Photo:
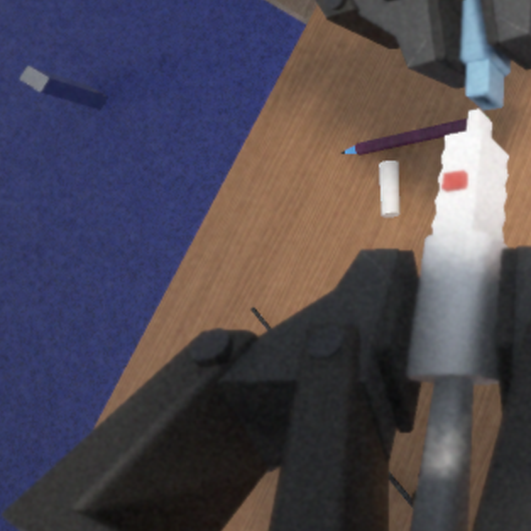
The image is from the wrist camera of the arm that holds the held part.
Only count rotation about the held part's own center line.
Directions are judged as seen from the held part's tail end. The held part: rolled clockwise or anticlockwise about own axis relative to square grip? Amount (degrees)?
anticlockwise, 22°

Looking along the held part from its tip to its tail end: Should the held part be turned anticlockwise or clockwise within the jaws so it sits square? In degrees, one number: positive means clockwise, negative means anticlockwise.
-22
